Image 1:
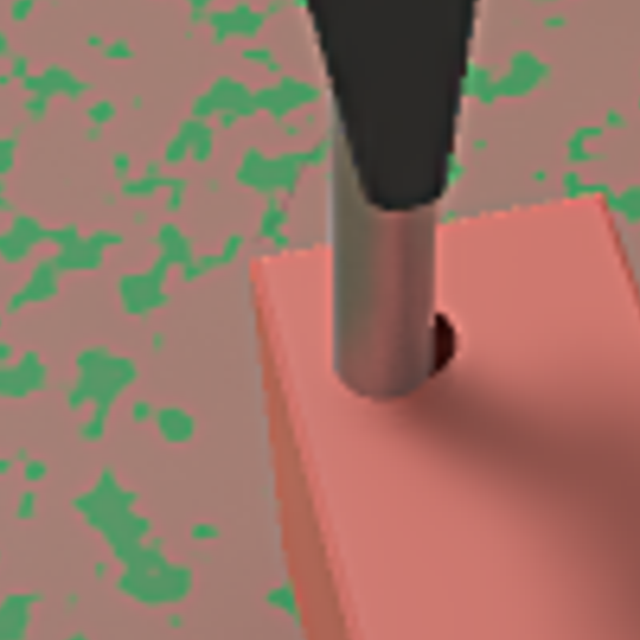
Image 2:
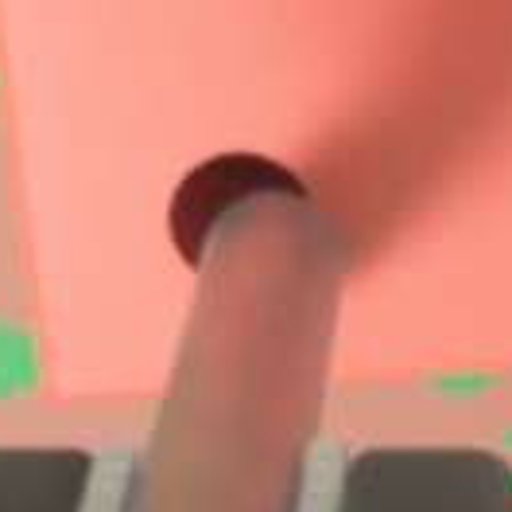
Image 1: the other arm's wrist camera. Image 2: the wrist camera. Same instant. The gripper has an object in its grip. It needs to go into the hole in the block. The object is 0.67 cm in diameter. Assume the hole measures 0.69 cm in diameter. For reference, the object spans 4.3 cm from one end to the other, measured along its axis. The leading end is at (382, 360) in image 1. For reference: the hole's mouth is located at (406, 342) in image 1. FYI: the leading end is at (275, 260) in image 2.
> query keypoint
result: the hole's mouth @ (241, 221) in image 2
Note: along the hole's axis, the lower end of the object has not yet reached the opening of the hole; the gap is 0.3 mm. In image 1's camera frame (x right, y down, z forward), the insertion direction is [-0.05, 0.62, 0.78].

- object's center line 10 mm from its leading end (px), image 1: (383, 262)
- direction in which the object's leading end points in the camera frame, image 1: [-0.09, 0.63, 0.77]

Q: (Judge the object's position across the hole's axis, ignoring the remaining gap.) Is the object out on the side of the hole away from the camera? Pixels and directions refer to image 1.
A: No

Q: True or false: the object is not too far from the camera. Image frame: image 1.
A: True
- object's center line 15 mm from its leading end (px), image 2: (248, 377)
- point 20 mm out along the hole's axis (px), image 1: (395, 140)
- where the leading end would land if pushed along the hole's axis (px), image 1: (382, 363)
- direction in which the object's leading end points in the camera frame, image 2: [0.00, -0.27, 0.96]
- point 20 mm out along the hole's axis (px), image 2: (201, 399)
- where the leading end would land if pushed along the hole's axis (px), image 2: (275, 258)

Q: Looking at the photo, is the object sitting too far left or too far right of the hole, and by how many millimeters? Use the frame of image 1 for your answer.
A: Too far left, 1.7 mm

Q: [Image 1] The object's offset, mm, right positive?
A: -1.7 mm

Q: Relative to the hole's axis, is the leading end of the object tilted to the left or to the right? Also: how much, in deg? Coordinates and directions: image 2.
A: 1° right

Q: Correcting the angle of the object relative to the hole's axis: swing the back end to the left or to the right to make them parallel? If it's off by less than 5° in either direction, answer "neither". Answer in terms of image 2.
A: neither
